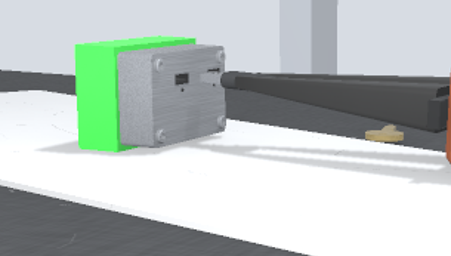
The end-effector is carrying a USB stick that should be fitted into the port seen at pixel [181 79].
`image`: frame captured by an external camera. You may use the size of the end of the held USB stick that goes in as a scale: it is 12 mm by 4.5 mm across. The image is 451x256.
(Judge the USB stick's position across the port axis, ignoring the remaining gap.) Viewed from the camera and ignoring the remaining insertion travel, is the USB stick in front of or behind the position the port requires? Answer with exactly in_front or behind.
behind
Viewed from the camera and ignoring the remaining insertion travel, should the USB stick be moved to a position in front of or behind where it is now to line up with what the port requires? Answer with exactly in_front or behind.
in_front
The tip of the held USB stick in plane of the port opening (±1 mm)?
no
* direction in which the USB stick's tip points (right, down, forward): [-0.95, -0.14, 0.27]
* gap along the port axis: 5 mm
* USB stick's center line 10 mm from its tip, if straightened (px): (224, 78)
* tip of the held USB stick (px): (206, 76)
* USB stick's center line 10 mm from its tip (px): (224, 78)
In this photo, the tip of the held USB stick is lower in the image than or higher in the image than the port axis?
higher
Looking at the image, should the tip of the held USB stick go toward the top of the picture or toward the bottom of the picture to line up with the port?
down
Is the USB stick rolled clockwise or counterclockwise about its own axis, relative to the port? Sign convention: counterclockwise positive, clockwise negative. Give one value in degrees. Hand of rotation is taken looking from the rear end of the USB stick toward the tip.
0
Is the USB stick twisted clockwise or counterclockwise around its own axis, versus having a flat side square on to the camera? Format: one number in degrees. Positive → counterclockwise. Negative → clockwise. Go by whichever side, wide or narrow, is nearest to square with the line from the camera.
8
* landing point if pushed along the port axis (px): (197, 76)
